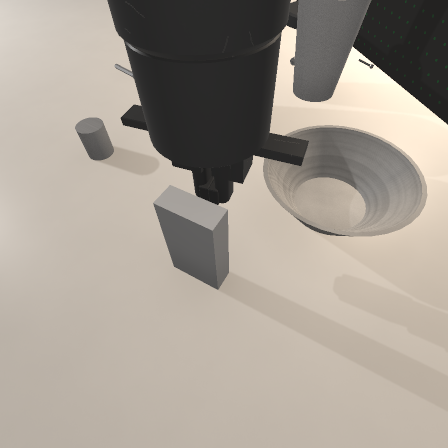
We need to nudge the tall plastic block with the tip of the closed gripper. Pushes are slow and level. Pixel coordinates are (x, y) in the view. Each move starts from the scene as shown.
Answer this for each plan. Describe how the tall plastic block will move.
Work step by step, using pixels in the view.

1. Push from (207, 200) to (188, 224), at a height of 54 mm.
Center of mass: (196, 242)
The push is 54 mm up, and the edge of the base is 9 mm past the center of mass.
Tipping takes table friction over about 0.2, and most tables have more.
Answer: It starts to tip over.

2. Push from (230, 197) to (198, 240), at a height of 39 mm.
Center of mass: (196, 242)
The push is 39 mm up, and the edge of the base is 9 mm past the center of mass.
Tipping takes table friction over about 0.2, and most tables have more.
Answer: It starts to tip over.
